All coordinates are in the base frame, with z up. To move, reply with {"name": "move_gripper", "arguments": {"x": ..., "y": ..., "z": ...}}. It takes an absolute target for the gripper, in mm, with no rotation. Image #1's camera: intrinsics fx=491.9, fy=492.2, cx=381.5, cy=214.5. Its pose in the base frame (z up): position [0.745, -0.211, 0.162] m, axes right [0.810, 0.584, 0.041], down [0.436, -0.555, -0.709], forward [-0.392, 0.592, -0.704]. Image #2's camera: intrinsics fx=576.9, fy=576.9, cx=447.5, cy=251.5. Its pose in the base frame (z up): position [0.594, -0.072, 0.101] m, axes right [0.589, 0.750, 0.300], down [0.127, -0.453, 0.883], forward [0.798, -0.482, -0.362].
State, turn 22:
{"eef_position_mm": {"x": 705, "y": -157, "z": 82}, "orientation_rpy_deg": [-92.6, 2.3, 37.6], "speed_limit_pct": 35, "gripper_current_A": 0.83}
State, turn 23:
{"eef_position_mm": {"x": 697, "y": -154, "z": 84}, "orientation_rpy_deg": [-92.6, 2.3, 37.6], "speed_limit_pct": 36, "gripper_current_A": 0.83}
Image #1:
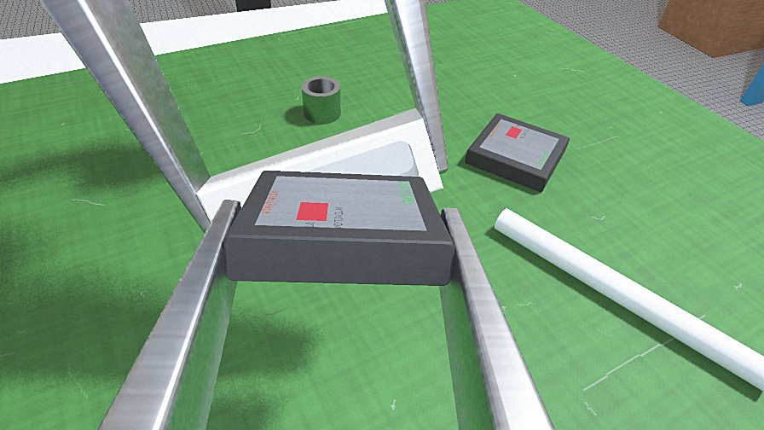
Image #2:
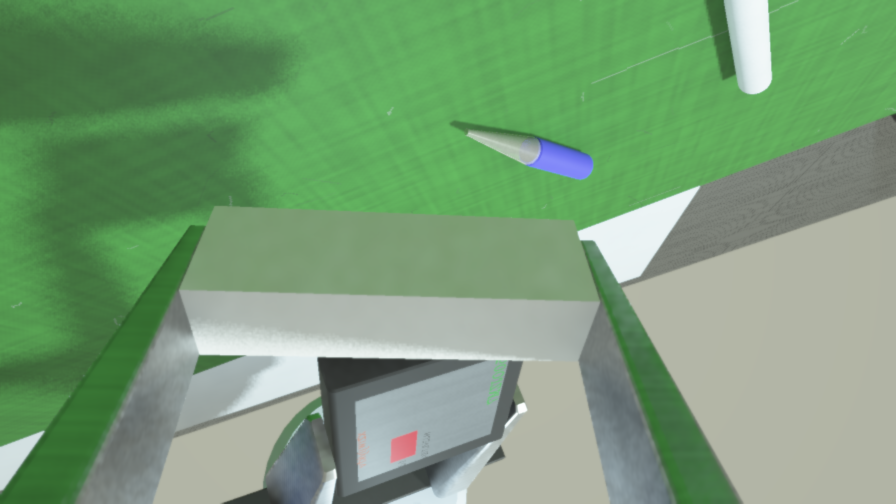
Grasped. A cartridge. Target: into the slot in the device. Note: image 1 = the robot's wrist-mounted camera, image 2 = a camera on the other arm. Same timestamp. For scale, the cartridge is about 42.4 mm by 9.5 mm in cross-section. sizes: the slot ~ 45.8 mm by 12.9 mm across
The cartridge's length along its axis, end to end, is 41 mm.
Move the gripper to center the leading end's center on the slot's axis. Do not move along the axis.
{"name": "move_gripper", "arguments": {"x": 696, "y": -156, "z": 83}}

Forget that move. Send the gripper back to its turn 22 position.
{"name": "move_gripper", "arguments": {"x": 705, "y": -157, "z": 82}}

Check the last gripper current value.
0.83 A
